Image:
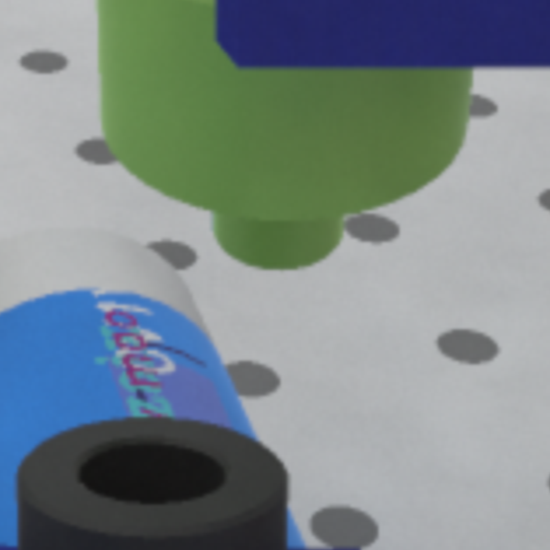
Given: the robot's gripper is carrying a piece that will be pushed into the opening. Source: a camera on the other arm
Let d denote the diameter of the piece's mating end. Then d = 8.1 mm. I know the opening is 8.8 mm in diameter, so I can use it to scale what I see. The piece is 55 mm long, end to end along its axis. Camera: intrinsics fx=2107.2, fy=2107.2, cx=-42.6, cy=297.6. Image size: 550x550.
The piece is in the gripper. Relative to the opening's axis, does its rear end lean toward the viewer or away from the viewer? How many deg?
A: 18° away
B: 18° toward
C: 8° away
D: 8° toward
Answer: B
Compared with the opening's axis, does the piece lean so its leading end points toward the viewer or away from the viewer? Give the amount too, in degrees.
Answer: away, 18°
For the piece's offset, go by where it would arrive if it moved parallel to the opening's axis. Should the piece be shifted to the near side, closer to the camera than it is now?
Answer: Yes
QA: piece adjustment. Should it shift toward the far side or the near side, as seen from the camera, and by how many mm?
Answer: Near side, 10 mm
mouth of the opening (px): (151, 469)
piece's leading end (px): (277, 232)
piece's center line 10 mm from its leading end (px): (282, 97)
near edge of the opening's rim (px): (149, 501)
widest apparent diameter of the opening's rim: 146 px
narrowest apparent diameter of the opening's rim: 63 px
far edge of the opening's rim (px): (154, 438)
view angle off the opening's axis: 65°
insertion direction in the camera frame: [0.03, 0.94, 0.35]
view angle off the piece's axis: 53°
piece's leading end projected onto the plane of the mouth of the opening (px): (273, 406)
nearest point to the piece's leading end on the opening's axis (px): (151, 285)
